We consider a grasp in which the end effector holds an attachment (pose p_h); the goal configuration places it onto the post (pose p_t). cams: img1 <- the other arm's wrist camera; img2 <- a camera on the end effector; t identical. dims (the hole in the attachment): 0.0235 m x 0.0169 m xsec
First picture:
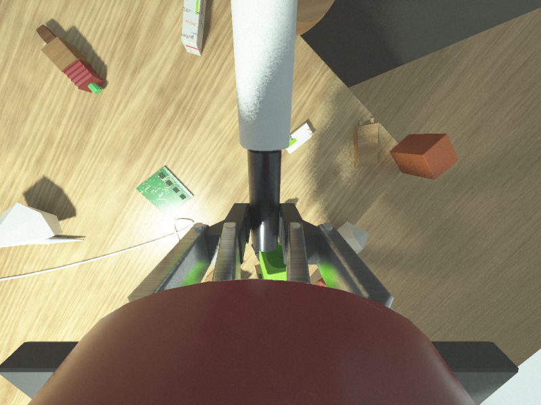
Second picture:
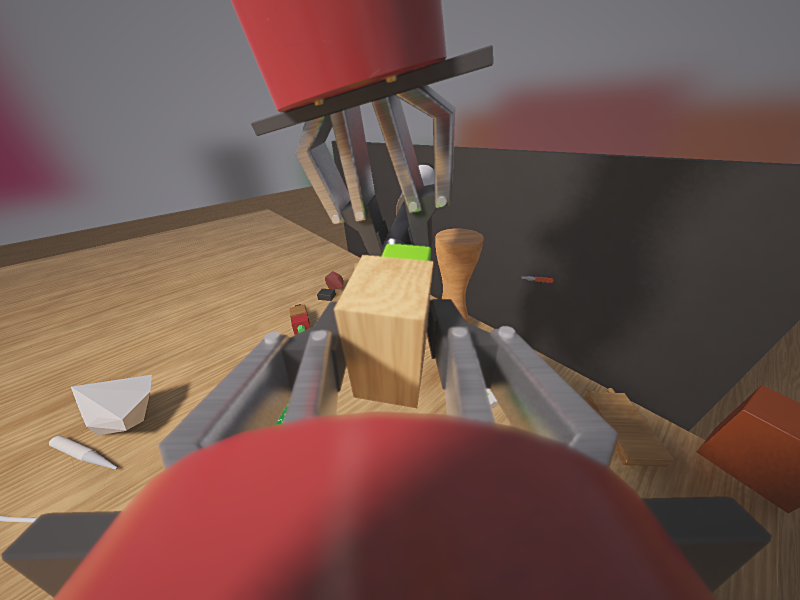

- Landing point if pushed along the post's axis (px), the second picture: x=411, y=257

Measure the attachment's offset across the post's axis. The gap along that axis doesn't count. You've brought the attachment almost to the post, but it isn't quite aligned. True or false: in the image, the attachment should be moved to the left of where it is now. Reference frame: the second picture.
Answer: True

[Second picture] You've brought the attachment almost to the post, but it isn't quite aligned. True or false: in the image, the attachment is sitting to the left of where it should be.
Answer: False
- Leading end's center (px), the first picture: x=278, y=255
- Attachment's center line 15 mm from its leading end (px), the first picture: x=278, y=271
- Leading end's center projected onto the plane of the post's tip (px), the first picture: x=279, y=242
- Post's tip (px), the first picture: x=264, y=242

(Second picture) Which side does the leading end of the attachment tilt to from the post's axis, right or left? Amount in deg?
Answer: 0.6° left
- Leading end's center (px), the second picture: x=408, y=269
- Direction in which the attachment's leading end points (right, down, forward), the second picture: [0.19, -0.64, 0.74]
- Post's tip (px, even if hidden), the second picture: x=394, y=258

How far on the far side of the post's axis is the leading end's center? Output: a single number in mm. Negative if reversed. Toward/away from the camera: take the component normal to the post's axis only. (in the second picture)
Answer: -4.5

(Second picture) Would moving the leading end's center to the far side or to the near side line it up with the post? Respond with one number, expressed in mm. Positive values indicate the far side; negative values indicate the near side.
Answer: 4.5

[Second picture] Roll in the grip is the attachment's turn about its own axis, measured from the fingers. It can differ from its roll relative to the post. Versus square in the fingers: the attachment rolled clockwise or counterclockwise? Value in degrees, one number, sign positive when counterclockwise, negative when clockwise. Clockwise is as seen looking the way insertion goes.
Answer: -0.2

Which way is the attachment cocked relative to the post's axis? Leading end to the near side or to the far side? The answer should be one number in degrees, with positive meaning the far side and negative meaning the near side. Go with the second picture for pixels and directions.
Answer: 0.9
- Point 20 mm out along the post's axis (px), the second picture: x=387, y=279
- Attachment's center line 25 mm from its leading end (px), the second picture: x=400, y=299
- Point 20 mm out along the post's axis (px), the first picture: x=264, y=264
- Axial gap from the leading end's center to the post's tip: 12.0 mm

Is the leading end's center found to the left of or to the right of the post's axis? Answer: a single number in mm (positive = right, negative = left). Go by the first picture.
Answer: 10.0
